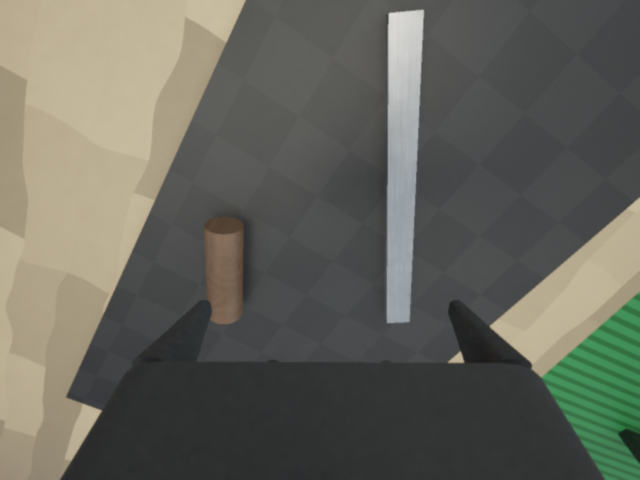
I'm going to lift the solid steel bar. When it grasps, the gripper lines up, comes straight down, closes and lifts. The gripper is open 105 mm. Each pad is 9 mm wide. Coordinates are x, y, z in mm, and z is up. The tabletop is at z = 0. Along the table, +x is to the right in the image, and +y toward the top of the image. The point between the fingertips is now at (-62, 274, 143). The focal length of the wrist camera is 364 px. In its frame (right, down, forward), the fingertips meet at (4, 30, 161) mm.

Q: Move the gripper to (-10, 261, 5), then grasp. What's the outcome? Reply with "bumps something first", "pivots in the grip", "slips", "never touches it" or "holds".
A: holds
